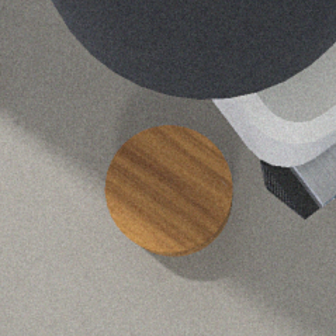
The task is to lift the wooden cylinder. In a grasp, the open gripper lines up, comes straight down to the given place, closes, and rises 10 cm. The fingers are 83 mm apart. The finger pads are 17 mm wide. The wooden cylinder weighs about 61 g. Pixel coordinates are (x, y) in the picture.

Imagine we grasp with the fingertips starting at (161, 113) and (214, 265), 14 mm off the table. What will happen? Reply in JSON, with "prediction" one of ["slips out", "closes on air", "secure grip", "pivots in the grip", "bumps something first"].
{"prediction": "secure grip"}
